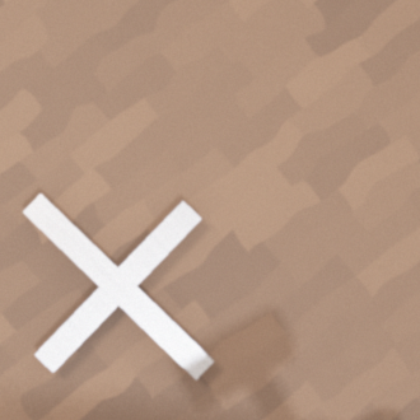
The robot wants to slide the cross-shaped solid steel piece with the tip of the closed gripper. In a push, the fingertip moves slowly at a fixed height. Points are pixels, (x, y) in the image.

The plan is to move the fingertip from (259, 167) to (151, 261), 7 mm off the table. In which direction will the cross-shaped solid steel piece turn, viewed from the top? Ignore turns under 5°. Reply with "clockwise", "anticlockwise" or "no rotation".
no rotation
